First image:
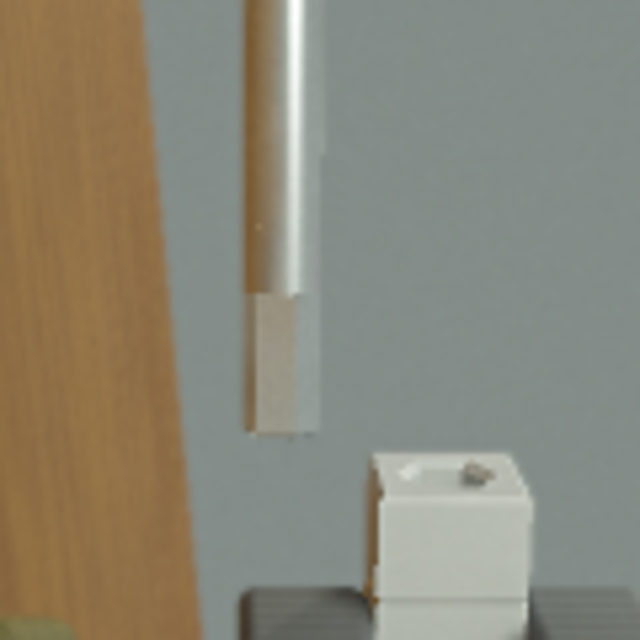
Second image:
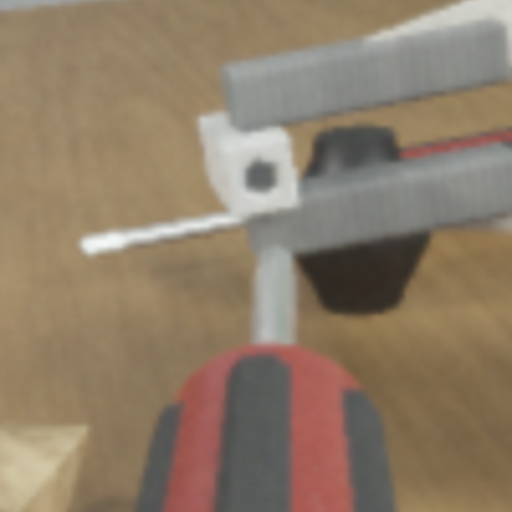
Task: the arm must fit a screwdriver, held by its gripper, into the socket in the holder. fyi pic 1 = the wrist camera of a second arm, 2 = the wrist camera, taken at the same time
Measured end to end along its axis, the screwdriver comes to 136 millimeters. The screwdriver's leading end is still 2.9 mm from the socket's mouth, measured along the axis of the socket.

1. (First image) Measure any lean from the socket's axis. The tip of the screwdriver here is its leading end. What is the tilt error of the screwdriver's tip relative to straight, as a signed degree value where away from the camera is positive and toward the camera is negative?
-8°
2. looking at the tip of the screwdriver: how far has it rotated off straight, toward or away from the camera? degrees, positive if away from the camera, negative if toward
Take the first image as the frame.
-8°
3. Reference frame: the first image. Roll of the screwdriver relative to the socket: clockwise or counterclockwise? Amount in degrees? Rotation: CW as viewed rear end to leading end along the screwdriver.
Can't tell exactly from this view: probably between 26° clockwise and 6° counterclockwise. A closer look or another angle would help.
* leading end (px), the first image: (281, 433)
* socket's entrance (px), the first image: (447, 473)
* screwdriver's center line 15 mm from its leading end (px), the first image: (281, 218)
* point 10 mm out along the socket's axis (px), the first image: (452, 336)
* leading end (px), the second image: (274, 261)
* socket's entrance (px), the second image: (261, 178)
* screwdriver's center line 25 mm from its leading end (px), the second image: (273, 306)
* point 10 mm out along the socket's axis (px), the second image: (270, 190)
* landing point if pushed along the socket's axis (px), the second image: (271, 257)
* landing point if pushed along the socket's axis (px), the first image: (280, 472)
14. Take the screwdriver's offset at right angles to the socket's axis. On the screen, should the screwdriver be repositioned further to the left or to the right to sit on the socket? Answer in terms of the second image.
It should be repositioned further to the left.
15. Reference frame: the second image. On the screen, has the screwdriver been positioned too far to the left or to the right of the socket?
It has been positioned too far to the right.
